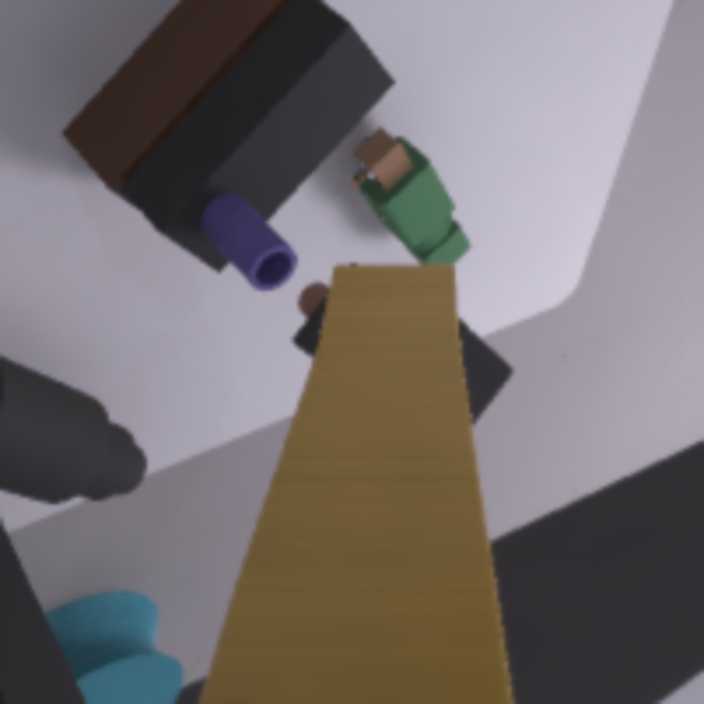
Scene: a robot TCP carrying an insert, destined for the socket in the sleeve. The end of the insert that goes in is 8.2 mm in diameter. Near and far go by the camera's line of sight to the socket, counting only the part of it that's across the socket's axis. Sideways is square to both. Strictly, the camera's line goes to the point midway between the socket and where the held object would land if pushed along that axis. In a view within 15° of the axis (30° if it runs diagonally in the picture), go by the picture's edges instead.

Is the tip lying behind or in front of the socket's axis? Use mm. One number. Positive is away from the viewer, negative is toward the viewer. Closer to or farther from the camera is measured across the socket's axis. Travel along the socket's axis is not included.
-1.1
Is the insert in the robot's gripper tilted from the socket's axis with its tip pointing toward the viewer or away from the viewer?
away
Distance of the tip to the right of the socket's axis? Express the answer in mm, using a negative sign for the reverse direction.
+1.9
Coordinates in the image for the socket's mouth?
[273, 268]
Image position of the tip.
[315, 300]
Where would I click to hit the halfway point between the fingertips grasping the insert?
[396, 349]
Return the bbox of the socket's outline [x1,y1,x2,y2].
[256, 252, 291, 285]
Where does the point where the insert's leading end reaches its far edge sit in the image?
[326, 311]
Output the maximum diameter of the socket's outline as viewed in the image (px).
41
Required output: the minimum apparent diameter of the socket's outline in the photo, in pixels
27
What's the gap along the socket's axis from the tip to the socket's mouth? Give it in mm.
15.3 mm
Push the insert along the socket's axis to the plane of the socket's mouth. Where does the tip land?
[277, 260]
